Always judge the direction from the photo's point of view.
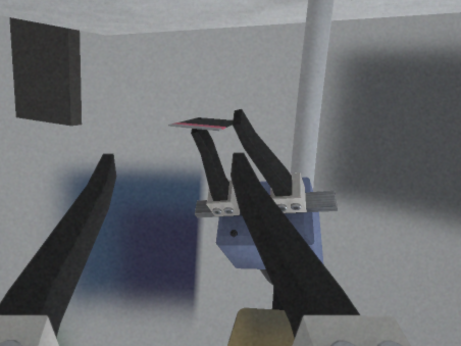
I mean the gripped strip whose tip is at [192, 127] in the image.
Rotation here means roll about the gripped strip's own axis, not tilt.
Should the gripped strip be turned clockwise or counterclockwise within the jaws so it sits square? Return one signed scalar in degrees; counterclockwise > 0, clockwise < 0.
+16
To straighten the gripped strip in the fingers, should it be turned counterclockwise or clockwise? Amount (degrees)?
Counterclockwise, 16 degrees
